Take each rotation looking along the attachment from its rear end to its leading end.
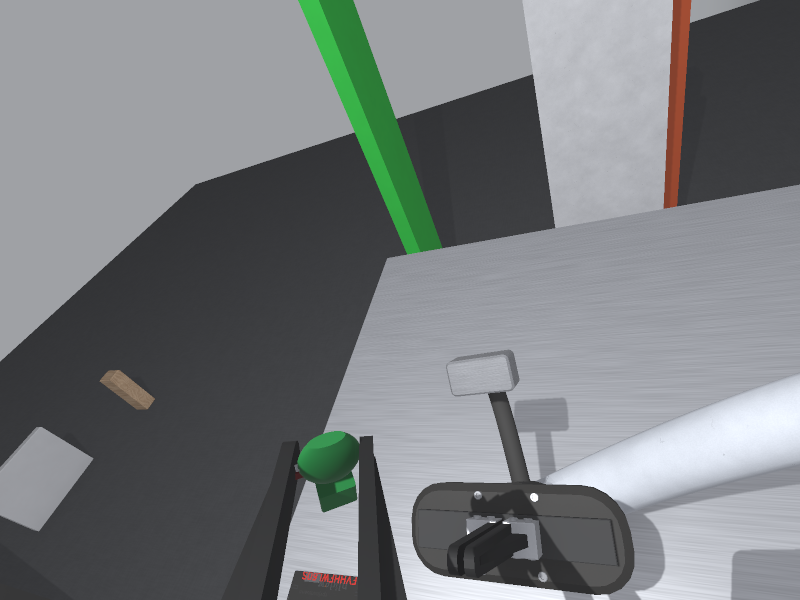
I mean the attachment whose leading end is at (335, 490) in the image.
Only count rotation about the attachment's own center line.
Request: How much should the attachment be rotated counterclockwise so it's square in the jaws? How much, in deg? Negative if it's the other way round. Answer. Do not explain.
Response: -17
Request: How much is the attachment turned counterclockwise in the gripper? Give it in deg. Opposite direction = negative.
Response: 17
